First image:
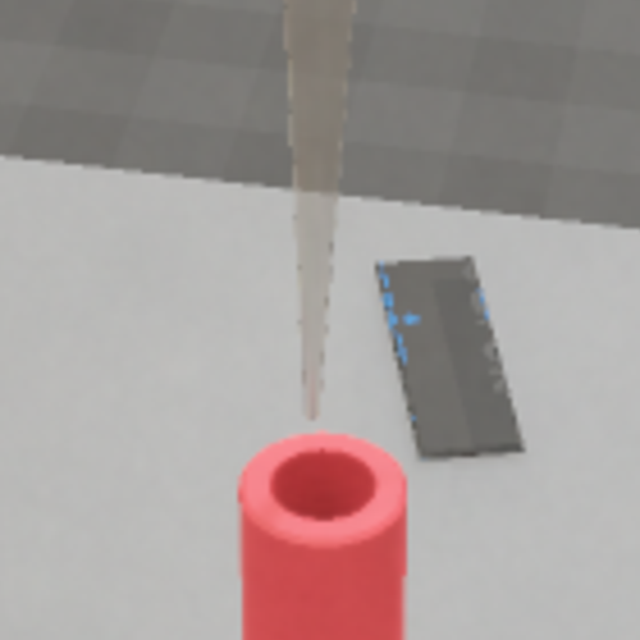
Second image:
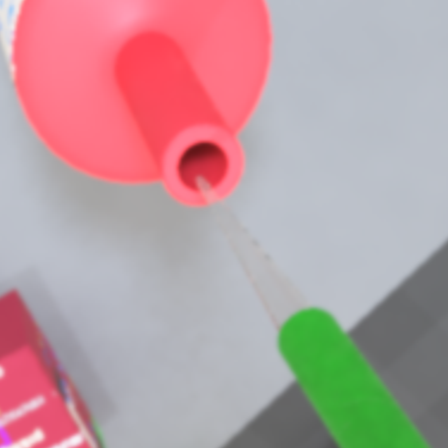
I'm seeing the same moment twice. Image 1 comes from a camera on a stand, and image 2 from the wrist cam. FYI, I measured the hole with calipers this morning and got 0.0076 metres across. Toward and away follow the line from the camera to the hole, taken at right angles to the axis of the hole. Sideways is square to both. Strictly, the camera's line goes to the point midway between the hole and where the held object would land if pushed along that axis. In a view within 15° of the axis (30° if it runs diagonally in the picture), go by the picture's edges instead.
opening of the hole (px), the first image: (323, 484)
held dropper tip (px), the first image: (311, 414)
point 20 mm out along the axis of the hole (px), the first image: (322, 255)
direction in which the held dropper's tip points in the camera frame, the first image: [-0.08, 0.64, 0.77]
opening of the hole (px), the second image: (202, 166)
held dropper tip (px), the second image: (199, 179)
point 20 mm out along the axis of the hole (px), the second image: (231, 218)
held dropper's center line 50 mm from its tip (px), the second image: (313, 345)
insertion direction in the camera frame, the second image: [-0.12, -0.57, 0.81]
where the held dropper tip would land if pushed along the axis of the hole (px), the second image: (192, 166)
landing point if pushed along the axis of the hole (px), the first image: (312, 471)
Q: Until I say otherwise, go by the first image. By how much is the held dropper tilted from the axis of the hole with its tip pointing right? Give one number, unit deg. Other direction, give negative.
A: -1
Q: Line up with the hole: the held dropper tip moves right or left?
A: right
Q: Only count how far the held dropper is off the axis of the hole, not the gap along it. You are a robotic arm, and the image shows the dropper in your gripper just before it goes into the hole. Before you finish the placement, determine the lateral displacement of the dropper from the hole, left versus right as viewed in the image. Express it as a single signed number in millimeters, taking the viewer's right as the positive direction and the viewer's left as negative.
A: -0.8 mm
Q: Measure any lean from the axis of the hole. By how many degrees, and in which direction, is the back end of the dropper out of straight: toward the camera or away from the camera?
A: 5°, toward the camera
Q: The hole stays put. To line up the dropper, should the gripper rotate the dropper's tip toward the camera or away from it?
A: Rotate the tip 5° toward the camera.
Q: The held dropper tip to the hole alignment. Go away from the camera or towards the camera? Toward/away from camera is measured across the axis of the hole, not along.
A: towards
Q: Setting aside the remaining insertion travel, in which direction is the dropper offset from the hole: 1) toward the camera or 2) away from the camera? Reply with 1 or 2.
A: 2
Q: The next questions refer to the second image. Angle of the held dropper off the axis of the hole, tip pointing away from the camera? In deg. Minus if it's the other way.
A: -4
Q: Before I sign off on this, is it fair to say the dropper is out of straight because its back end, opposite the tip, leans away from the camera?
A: Yes
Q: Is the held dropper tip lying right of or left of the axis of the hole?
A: left
